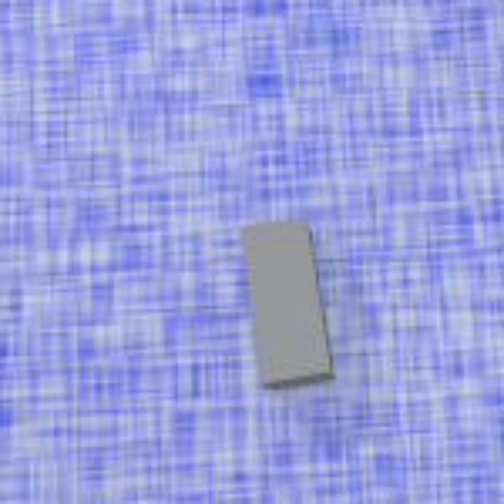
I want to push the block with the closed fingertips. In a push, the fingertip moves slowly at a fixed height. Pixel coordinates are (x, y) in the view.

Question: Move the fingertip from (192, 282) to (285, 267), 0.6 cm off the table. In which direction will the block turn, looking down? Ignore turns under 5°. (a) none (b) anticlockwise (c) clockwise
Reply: c
